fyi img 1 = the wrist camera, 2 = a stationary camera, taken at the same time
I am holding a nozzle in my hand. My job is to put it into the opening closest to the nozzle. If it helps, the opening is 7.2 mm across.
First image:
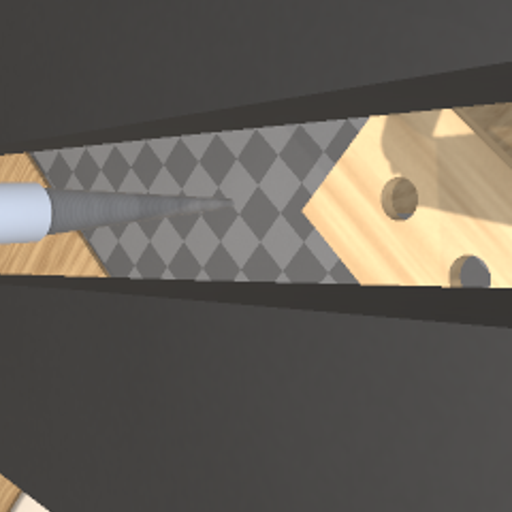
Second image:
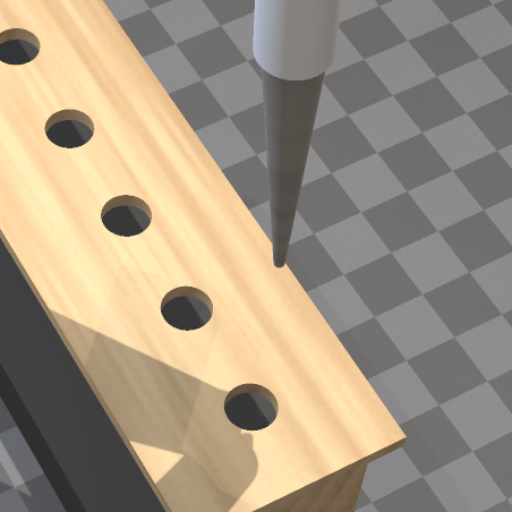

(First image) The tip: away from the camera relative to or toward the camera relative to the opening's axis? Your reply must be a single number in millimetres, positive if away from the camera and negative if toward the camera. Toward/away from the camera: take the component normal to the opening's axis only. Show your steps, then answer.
The first image: tip at (230, 203), opening at (399, 199)
The second image: tip at (279, 263), opening at (251, 406)
Let g be the gap along the axis, d the offset away from the first image's camera, and s the offset downward in the first image
s ≈ -0.3 mm
In the first image it looks 22.9 mm out along the axis: 0.65 g + 0.76 d = 22.9
In the second image it looks 0.5 mm across the axis (right is positive): 0.99 d + 0.1 s = 0.5
Solving: g = 34.6 mm, d = 0.5 mm
=> 0.5
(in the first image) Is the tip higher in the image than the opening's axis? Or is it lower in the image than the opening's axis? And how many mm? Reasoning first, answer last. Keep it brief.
Tip at (230, 203), opening at (399, 199)
Gap along the axis ≈ 34.6 mm
Pushed straight in, it lands at (396, 197)
Its miss has a component of 1.9 px up in the image
Scale that way ≈ 6.15 px/mm
Offset = 1.9 / 6.15 = 0.3 mm
=> higher, 0.3 mm
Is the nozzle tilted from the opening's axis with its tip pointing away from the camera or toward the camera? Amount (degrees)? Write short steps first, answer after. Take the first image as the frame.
If it were straight, the nozzle would be seen about 48° from end-on
It's seen about 44° from end-on
Its rear end leans 48 - 44 = 4° toward the camera, so its tip points away from the camera
=> away, 4°
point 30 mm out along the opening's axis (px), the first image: (257, 204)
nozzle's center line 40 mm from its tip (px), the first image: (13, 212)
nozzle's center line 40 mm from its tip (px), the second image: (296, 26)
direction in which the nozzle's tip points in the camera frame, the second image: [0.02, 0.55, 0.84]
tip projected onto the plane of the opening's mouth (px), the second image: (254, 409)
